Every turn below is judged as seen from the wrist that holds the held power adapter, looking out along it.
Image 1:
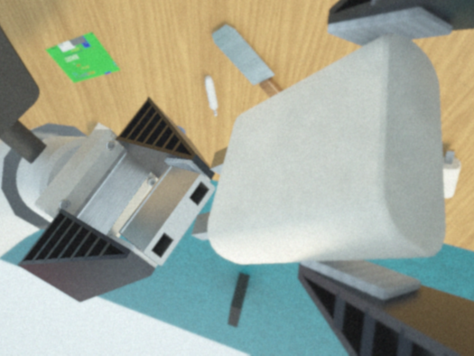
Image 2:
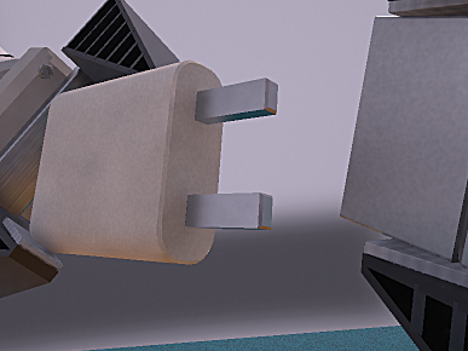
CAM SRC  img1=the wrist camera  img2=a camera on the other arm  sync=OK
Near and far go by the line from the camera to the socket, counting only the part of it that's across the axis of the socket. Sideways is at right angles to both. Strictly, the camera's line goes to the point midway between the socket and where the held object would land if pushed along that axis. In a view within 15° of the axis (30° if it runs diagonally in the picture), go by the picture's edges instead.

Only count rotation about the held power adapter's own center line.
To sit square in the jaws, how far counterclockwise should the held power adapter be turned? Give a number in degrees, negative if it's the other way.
23.8

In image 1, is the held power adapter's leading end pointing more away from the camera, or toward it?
Away

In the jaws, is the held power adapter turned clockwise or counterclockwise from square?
Clockwise
